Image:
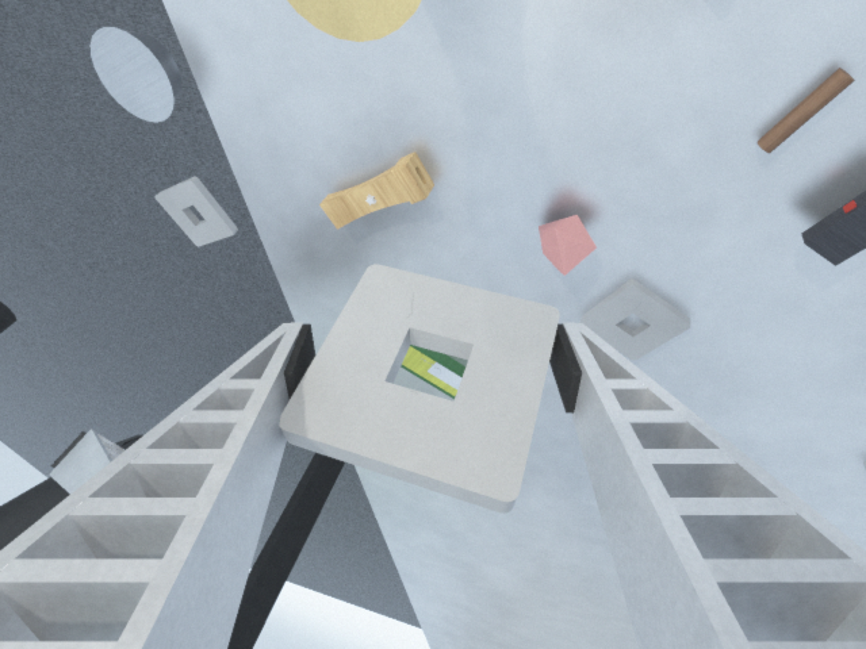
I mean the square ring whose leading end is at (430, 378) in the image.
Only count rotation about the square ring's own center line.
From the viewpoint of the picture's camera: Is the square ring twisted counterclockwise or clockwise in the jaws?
Clockwise
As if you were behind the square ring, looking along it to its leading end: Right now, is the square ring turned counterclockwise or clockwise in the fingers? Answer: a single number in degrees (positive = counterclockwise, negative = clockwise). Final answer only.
-18
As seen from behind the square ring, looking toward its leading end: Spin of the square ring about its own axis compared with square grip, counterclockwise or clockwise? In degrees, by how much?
Clockwise, 18°
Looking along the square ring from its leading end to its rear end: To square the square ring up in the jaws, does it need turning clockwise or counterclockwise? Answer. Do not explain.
Clockwise
